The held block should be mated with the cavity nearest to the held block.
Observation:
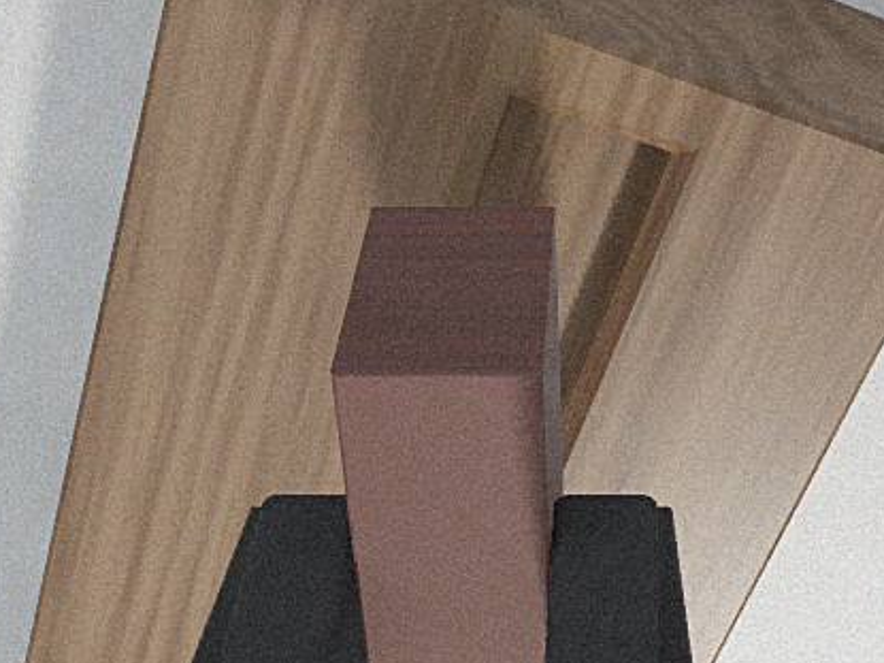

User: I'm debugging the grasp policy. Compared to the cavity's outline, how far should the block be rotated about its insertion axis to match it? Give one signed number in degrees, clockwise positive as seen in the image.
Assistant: 20.1°

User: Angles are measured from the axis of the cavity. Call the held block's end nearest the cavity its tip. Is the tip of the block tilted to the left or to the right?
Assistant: The tip is tilted to the left.

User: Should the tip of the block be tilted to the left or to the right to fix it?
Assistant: The tip should be tilted to the right.

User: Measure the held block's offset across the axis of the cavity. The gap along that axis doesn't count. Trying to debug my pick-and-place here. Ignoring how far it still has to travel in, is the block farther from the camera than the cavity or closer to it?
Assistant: Closer

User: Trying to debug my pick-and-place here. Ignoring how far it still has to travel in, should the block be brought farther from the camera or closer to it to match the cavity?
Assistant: Farther

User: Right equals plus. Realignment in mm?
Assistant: 1.4 mm

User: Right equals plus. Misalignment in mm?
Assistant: -1.4 mm

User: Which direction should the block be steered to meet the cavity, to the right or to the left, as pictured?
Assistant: It should be steered to the right.
